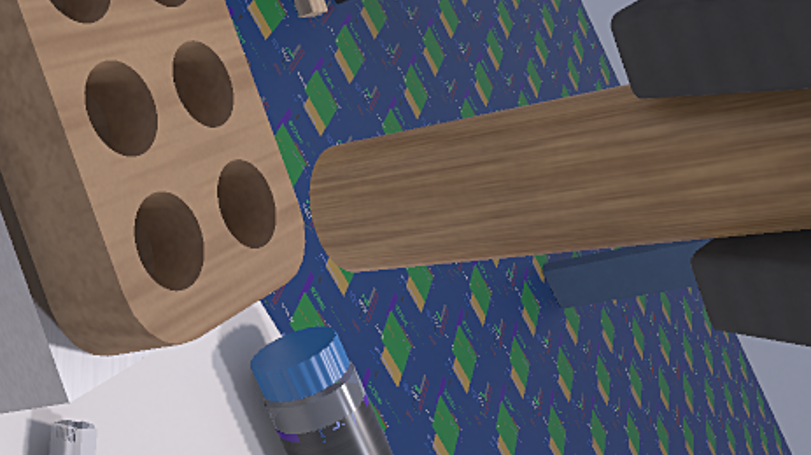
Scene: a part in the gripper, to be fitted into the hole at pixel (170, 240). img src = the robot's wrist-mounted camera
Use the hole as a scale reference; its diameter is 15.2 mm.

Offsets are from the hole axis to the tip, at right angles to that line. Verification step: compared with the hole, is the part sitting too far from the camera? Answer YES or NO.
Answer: NO
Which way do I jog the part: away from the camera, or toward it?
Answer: away
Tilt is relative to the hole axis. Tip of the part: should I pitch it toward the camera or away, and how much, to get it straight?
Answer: Toward, 2°
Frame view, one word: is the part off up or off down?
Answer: down
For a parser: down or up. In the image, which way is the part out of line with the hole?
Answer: down
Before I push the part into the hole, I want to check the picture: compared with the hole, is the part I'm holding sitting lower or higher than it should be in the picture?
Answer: lower
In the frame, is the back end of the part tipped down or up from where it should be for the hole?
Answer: down
